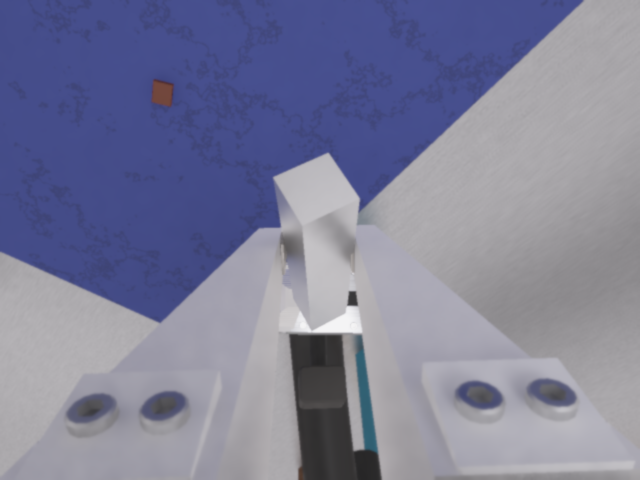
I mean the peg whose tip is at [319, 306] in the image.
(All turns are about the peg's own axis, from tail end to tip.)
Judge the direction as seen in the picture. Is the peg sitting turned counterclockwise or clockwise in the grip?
Counterclockwise
